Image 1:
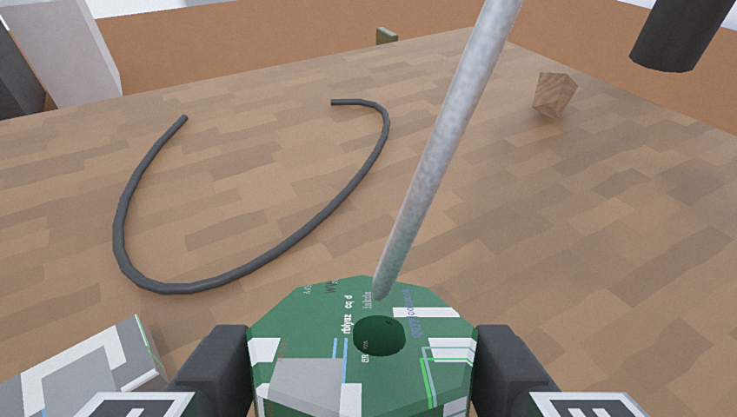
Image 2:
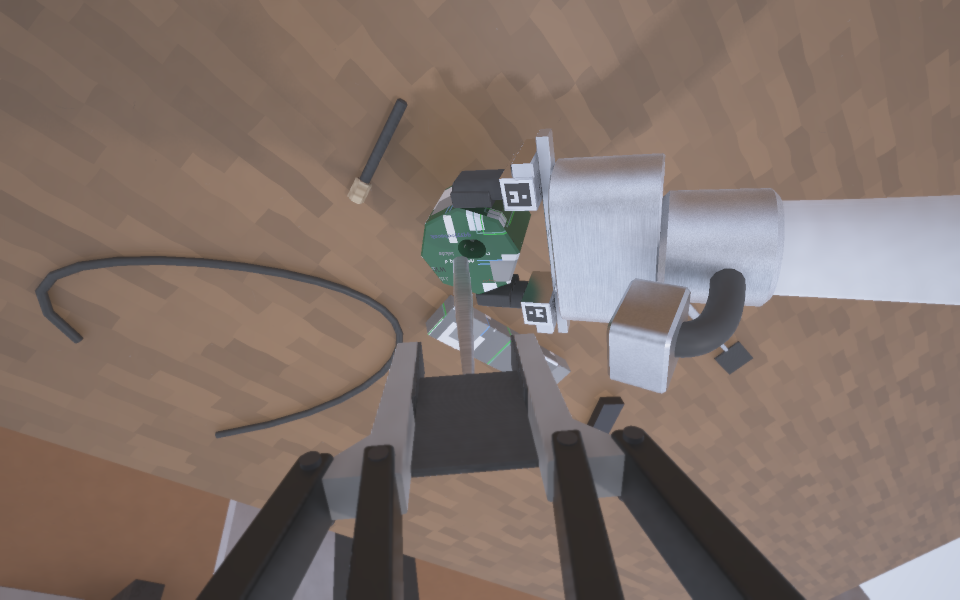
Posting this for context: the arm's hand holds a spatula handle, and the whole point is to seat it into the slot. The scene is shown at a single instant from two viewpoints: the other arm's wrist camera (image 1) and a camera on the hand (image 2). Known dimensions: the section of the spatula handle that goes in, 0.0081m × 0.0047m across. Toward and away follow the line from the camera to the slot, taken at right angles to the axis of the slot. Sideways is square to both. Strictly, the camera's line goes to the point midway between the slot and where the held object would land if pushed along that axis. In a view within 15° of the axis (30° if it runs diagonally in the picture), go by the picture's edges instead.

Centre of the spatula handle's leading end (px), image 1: (377, 293)
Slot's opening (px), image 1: (378, 334)
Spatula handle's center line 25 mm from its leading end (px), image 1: (411, 215)
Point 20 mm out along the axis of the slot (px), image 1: (380, 258)
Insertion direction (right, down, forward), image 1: [0.00, 0.95, 0.30]
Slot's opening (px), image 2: (471, 249)
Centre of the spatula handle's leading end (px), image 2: (460, 258)
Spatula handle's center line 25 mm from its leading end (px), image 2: (461, 275)
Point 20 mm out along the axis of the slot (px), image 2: (462, 271)
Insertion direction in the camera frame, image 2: [0.23, -0.65, 0.72]
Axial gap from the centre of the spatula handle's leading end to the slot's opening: 9 mm
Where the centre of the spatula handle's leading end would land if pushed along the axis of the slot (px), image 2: (464, 249)
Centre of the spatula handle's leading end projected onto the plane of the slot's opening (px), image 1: (377, 323)

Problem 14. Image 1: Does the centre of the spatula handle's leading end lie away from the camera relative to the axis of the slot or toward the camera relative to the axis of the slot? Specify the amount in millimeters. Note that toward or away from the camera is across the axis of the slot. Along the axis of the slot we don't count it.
4 mm away

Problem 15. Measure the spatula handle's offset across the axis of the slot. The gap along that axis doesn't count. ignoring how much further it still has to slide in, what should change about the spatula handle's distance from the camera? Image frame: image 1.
make it closer

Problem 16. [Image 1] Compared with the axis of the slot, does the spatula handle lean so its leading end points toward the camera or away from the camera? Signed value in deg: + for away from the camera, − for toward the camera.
19.3

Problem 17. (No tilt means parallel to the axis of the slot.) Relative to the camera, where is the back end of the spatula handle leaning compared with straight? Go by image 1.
Toward the camera

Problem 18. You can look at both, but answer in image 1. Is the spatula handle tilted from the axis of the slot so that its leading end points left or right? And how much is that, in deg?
15.4 degrees left

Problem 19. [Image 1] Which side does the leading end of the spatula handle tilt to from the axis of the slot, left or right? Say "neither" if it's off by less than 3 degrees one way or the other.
Left

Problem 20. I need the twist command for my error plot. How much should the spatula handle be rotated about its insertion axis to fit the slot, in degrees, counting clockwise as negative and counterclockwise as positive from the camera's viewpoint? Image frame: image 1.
6.8°

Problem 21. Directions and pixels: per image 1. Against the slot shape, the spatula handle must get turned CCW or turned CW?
CCW
